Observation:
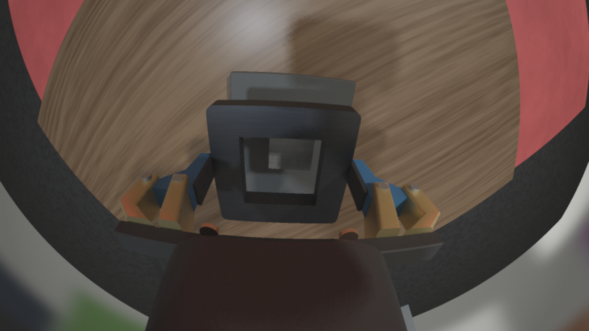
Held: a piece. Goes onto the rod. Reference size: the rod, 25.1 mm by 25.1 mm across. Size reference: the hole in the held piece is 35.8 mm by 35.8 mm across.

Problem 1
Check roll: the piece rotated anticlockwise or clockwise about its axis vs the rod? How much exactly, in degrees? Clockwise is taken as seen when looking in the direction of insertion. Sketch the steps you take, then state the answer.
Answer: Across its leading end, its midline runs from [218, 161] to [343, 166]
Matched to the rod, that would run from [218, 160] to [343, 167]
So it's rolled about 1° anticlockwise
Answer: anticlockwise, 1°
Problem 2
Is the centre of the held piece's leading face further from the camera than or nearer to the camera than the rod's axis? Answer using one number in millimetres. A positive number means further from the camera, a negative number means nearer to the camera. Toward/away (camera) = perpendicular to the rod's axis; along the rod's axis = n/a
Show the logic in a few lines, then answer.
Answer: Leading end at [281, 163], rod at [291, 151]
Gap along the axis ≈ 18.5 mm
Pushed straight on, it lands at [282, 145]
Its miss has a component of 5.4 px nearer to the camera
Scale that way ≈ 1.56 px/mm
Offset = 5.4 / 1.56 = 3.5 mm
Answer: -3.5
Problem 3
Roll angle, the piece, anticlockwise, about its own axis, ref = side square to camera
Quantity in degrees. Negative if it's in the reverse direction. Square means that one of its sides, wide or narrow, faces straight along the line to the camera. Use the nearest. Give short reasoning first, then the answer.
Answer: Across its leading end, its midline runs from [218, 161] to [343, 166]
Square to the camera, that would run from [218, 161] to [343, 166]
So it's rolled about 0°
Answer: 0
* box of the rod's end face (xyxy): [268, 129, 316, 170]
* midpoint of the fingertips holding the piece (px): [281, 165]
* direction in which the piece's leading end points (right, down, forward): [-0.03, -0.53, 0.85]
